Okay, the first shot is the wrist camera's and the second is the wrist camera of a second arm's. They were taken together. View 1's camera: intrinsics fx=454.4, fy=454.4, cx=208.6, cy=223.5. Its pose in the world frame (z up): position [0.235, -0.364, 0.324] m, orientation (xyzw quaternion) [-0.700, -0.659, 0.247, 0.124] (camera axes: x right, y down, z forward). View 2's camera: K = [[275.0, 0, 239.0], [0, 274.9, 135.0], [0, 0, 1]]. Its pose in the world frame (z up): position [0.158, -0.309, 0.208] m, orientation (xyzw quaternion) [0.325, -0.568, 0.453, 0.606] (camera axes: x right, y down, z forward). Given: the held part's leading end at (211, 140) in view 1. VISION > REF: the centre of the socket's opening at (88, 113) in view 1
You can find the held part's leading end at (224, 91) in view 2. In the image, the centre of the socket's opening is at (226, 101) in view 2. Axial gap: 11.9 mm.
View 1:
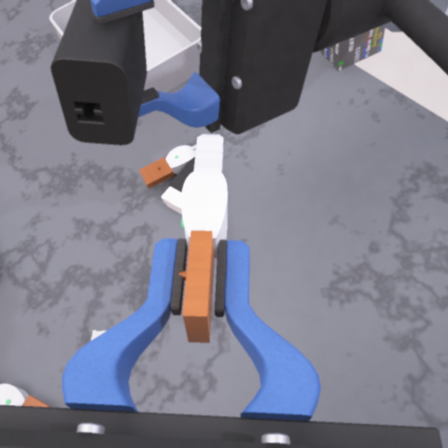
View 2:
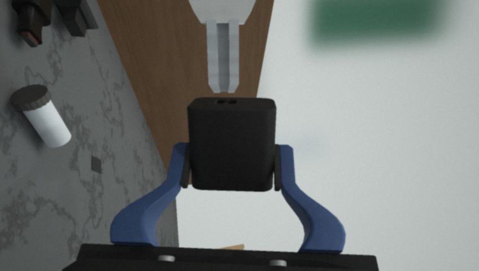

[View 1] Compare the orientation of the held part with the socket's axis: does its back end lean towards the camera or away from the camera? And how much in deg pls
0 degrees
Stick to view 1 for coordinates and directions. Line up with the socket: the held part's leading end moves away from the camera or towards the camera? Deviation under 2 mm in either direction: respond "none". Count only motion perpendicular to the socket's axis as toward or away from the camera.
away
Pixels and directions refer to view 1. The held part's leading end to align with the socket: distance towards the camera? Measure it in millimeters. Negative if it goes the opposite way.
-11.5
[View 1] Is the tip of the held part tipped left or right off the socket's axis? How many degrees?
0 degrees
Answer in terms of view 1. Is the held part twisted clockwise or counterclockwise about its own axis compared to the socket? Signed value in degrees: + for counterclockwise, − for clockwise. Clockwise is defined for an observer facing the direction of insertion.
5
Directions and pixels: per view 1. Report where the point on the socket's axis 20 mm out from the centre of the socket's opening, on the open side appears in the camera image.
(75, 158)
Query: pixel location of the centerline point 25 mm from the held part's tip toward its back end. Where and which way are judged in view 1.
(206, 205)
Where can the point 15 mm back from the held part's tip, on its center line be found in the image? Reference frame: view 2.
(223, 32)
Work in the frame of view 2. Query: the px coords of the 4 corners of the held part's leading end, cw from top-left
(215, 89), (233, 89), (234, 92), (213, 92)
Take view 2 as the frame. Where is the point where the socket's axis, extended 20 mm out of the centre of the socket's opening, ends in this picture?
(225, 52)
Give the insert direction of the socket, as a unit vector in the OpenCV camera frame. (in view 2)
[0.00, 0.94, 0.33]
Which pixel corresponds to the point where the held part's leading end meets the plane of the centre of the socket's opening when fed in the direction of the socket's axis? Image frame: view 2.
(224, 132)
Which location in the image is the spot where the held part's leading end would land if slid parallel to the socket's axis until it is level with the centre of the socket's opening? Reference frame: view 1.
(213, 114)
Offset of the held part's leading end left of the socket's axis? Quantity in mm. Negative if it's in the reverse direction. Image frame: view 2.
0.6
